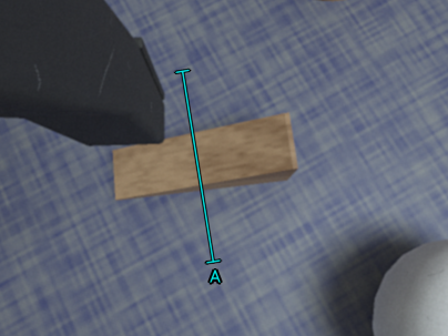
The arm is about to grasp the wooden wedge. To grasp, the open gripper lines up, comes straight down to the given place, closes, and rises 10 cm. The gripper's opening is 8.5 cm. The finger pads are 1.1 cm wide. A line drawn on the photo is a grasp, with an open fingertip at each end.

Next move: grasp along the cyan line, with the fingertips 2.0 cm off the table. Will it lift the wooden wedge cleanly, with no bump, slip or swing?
No.
